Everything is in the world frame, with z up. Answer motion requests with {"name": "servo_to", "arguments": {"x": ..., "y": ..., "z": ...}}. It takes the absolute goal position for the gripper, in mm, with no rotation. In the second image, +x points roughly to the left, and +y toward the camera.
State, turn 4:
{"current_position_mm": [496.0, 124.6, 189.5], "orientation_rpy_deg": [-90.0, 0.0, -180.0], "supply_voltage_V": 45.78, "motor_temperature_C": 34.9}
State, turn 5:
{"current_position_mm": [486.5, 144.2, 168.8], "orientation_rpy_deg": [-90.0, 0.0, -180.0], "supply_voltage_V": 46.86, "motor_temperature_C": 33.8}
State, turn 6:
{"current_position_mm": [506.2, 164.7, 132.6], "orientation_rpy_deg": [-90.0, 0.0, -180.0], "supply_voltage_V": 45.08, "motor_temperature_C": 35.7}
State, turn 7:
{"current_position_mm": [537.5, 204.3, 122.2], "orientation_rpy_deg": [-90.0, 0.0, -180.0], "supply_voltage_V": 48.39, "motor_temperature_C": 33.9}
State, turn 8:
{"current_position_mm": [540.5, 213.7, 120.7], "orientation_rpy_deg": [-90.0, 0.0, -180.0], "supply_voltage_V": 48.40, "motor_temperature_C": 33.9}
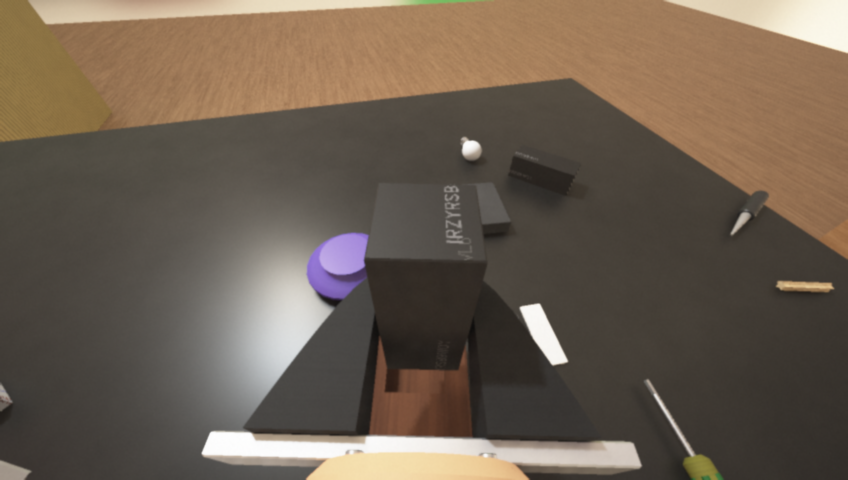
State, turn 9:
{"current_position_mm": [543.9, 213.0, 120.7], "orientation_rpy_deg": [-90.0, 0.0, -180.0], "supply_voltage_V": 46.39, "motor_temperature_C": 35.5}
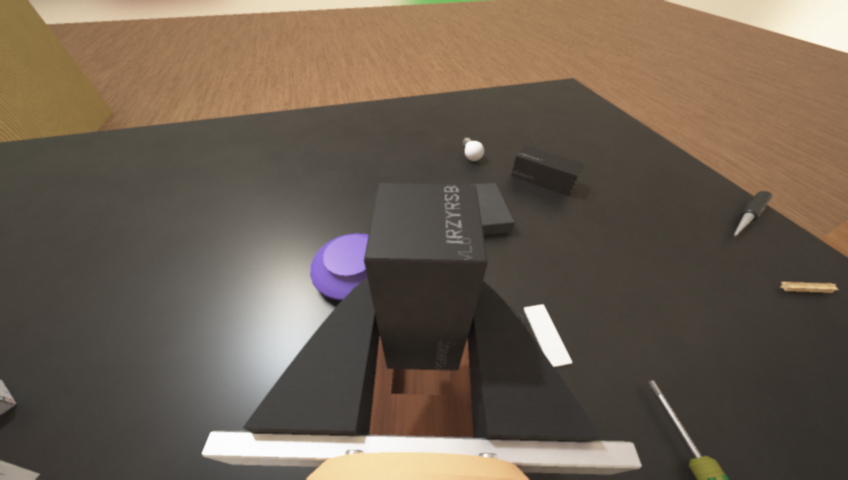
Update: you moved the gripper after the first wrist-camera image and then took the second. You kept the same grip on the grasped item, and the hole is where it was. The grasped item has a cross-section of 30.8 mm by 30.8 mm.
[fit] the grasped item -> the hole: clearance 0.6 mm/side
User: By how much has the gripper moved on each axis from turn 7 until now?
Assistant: [6.4, 8.7, -1.5]

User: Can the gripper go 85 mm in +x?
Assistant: {"name": "servo_to", "arguments": {"x": 628.9, "y": 213.0, "z": 120.7}}

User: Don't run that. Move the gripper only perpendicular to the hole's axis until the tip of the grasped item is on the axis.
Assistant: {"name": "servo_to", "arguments": {"x": 544.1, "y": 212.4, "z": 120.7}}
